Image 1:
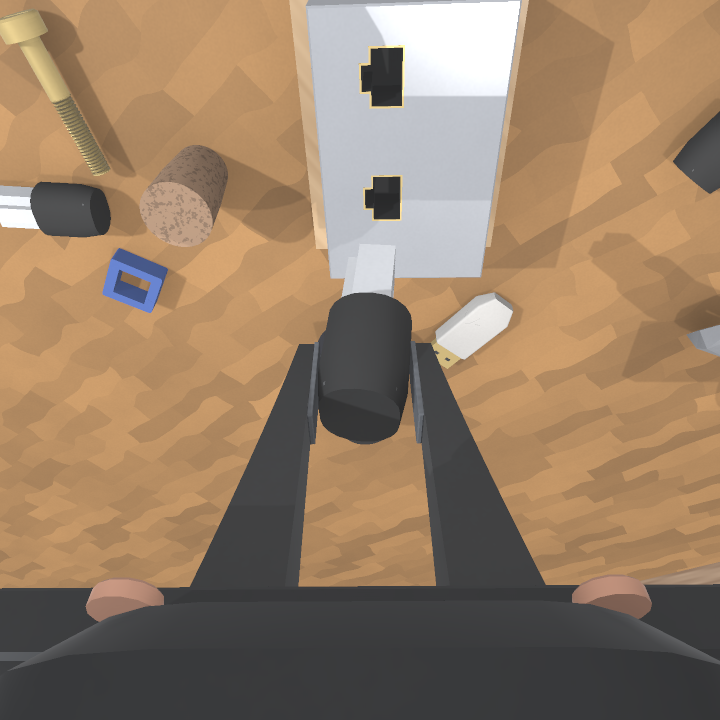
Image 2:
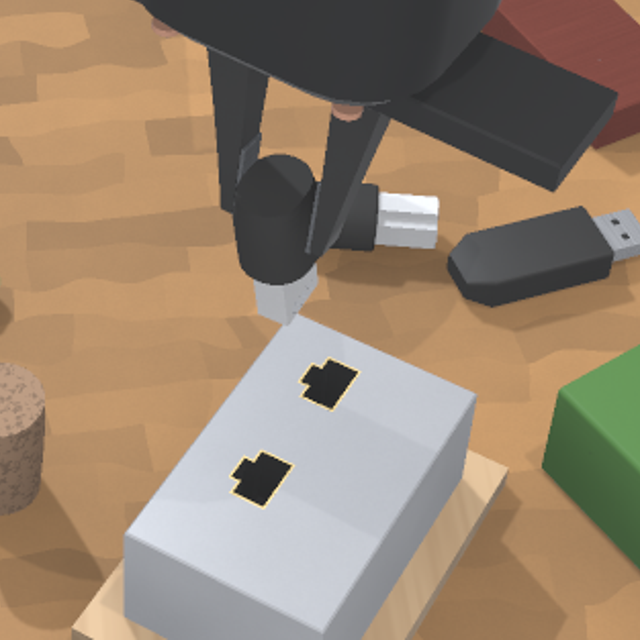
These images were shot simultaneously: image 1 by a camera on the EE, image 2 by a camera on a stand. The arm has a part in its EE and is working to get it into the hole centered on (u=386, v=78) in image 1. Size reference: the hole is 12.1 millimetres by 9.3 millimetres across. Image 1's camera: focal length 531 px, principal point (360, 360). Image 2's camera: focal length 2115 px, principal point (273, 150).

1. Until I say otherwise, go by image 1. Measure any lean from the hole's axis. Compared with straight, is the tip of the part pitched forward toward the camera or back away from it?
The tip is pitched forward toward the camera.

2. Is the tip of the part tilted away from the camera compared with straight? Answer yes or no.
no

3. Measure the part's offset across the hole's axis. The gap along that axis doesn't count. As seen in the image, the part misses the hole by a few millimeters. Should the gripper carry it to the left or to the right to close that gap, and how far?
To the right, 1.3 mm

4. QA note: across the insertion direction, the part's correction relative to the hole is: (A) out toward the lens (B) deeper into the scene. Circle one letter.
A

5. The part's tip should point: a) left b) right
a
